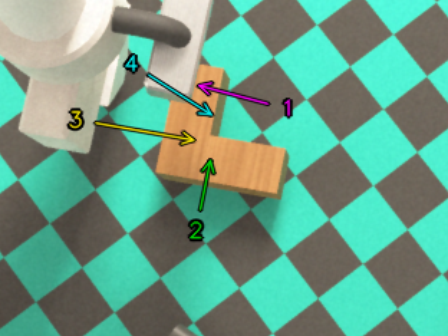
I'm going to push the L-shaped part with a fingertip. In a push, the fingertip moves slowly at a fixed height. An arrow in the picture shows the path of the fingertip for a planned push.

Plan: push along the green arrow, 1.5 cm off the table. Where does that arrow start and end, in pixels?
From [200, 210] to [210, 160]

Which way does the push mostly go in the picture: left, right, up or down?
up

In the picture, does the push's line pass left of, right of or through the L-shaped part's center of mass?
Through it

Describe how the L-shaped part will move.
It slides along with almost no turn.
